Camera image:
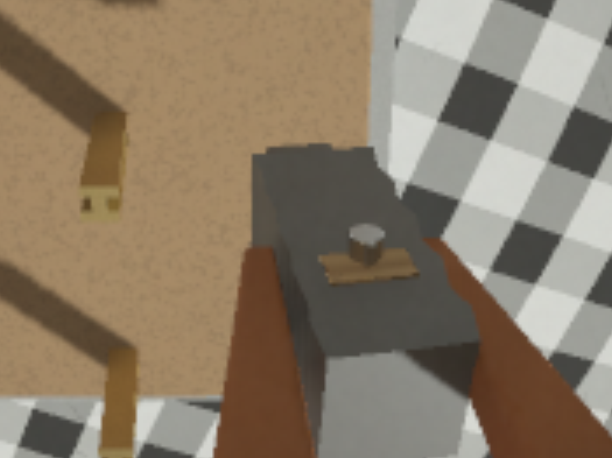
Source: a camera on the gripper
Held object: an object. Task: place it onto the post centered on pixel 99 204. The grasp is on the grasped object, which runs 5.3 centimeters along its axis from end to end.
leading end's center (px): (297, 174)
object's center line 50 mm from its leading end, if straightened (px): (357, 374)

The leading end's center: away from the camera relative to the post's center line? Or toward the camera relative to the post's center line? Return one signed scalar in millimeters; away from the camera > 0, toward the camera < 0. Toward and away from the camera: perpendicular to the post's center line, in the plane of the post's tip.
-3

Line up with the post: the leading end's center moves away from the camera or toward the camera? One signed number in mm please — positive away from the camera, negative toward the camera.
3

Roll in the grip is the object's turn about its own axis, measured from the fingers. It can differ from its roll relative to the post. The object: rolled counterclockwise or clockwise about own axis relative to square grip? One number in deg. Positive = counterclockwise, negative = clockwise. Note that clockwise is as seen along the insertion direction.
-0.1

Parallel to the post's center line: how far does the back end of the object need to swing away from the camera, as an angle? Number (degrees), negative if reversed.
-3.0

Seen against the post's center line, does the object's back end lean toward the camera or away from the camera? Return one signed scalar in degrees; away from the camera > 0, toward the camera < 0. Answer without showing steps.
3.0
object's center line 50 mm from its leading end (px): (388, 390)

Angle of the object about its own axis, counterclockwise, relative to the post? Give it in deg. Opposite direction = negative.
0.0

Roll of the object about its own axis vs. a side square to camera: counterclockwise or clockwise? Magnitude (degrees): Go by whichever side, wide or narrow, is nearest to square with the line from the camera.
clockwise, 22.5°
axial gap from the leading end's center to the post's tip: 1 mm
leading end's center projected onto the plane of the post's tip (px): (297, 172)
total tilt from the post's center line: 4.9°
